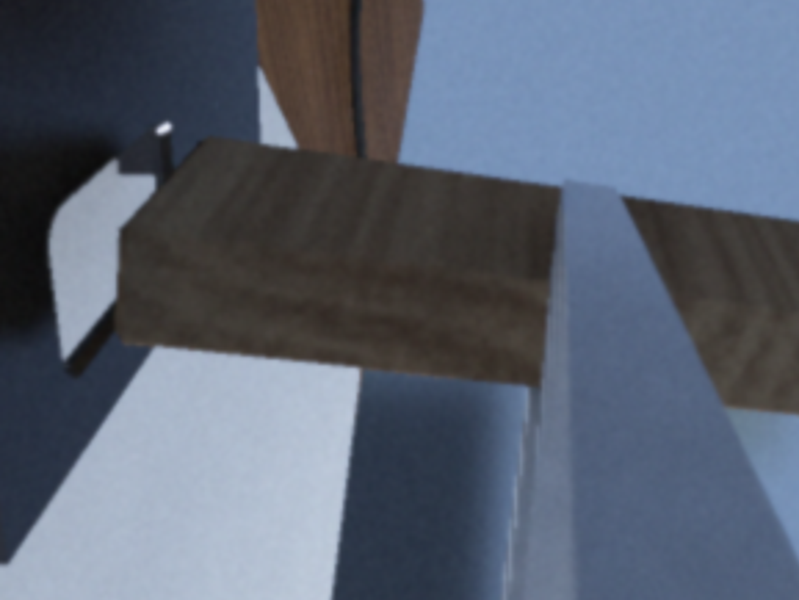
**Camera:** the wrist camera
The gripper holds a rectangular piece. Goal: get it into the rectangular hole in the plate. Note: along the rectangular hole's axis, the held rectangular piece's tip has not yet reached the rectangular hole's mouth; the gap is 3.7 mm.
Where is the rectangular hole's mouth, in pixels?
(124, 236)
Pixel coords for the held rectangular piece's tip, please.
(159, 228)
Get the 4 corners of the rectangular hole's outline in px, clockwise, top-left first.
(52, 225), (166, 120), (175, 244), (71, 378)
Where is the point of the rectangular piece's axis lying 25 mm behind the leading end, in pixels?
(391, 258)
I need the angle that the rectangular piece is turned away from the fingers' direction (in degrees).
93
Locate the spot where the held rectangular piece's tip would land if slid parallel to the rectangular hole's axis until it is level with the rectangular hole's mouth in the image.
(122, 227)
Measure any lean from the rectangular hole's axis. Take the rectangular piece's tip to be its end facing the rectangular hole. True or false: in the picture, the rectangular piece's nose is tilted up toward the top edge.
True
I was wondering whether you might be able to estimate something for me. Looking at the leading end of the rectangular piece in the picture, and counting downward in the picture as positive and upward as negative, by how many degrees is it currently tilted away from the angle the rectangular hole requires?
-5°
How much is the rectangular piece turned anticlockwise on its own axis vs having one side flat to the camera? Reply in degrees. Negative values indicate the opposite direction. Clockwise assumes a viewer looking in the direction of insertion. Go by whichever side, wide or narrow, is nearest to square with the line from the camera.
31
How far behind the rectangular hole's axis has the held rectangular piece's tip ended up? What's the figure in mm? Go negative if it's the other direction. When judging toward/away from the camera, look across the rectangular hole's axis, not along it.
-0.6
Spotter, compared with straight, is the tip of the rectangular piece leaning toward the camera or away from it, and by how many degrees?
Toward the camera, 3°
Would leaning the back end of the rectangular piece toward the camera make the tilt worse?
No
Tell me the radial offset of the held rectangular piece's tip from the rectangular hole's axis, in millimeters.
1.1
